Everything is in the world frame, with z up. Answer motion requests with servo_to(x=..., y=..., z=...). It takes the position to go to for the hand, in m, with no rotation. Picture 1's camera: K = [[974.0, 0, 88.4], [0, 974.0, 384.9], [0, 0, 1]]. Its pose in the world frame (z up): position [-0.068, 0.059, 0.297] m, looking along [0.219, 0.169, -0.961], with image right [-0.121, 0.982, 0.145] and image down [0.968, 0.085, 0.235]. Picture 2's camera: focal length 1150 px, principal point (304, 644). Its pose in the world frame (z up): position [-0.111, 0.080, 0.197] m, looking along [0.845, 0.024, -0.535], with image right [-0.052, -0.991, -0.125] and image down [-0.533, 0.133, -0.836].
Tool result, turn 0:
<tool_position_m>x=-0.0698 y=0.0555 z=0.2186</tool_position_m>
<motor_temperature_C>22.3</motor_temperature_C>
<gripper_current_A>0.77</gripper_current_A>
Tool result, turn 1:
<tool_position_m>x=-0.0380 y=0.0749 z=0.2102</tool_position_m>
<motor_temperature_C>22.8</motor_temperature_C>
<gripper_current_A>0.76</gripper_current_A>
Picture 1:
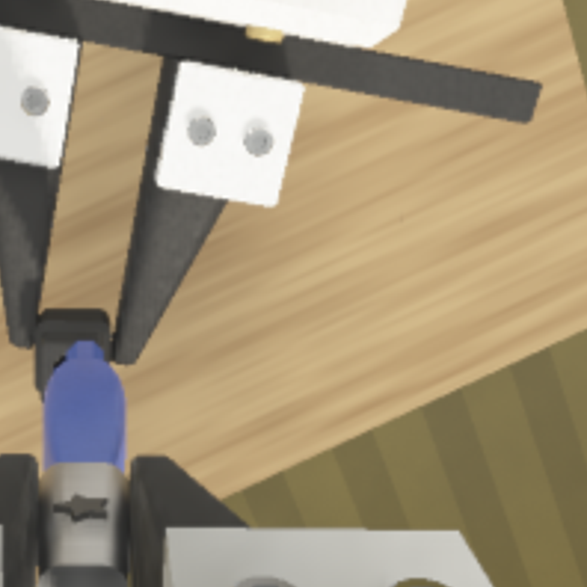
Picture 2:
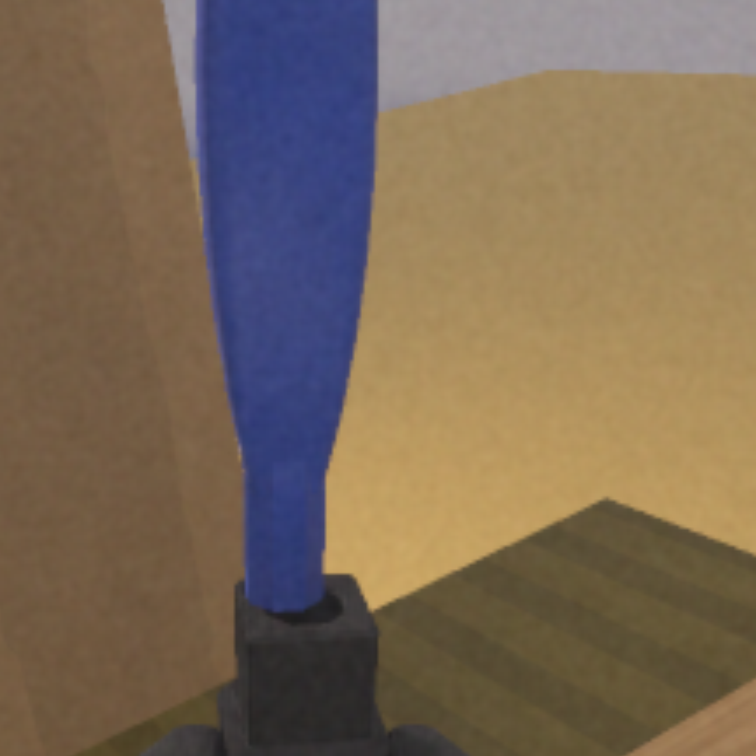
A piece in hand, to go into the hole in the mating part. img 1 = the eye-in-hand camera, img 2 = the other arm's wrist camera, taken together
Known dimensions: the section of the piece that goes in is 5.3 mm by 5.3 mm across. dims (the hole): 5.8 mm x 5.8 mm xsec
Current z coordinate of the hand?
0.2102

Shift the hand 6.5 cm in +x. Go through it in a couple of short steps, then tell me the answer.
Now at x=-0.0380 y=0.0749 z=0.2102
Move by x=0.0650 y=0.0000 z=0.0000
x: -0.0380 + 0.0650 = 0.0270
y: 0.0749 + 0.0000 = 0.0749
z: 0.2102 + 0.0000 = 0.2102
=> servo_to(x=0.0270, y=0.0749, z=0.2102)

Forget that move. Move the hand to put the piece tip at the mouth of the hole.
servo_to(x=-0.0347, y=0.0736, z=0.2074)
